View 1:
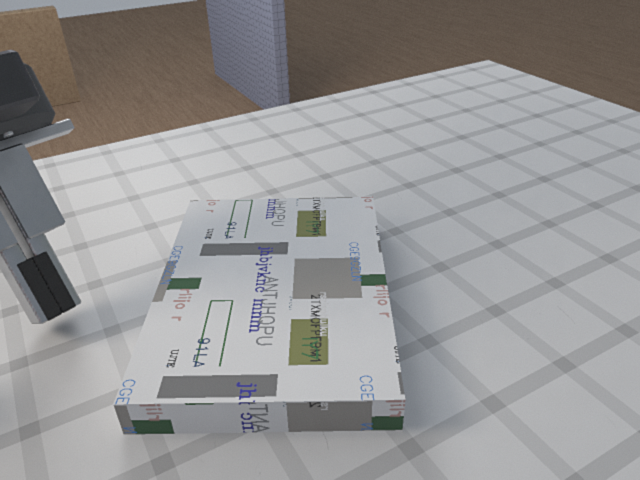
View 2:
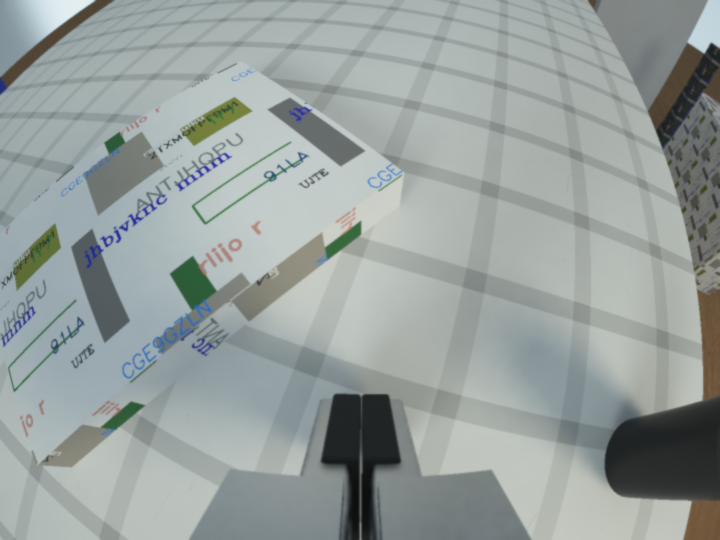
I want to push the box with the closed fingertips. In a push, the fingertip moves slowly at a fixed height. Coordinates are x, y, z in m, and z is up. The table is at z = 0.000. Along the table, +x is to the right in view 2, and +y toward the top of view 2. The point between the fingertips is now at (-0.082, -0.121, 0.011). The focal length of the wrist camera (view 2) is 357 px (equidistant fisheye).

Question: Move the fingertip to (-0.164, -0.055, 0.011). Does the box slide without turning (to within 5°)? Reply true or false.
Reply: true

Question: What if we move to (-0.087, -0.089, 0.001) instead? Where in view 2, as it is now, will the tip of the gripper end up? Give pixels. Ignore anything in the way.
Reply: (347, 337)
